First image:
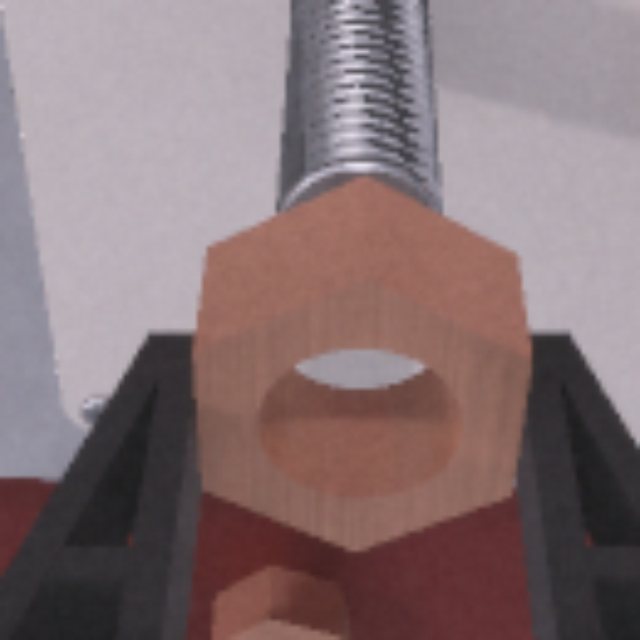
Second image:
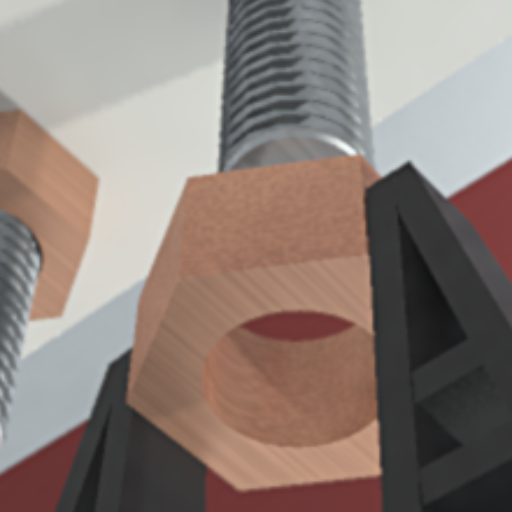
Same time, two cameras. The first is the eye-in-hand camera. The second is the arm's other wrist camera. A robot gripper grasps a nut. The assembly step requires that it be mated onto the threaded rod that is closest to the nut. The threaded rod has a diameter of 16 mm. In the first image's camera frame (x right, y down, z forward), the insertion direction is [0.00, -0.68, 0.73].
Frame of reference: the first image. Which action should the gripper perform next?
It's lined up and straight, so push it straight on.

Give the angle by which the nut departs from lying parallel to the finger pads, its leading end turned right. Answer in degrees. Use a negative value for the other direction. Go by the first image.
0

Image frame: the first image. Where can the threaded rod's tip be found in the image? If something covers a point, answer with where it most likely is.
(360, 236)

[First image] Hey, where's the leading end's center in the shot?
(360, 318)

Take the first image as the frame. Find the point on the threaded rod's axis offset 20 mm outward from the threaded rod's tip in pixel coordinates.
(360, 380)

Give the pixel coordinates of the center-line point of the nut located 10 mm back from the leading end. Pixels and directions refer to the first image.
(360, 397)

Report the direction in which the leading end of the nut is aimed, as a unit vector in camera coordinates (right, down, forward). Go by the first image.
[0.00, -0.68, 0.73]

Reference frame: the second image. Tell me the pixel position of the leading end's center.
(296, 276)

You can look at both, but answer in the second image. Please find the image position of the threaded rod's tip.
(296, 198)

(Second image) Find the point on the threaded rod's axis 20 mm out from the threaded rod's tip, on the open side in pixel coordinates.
(298, 337)

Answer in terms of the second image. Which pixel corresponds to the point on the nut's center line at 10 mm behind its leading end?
(297, 352)

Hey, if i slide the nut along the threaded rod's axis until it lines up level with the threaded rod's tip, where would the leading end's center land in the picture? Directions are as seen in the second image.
(295, 197)

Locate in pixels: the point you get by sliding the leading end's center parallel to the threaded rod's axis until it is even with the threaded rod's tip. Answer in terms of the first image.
(360, 236)
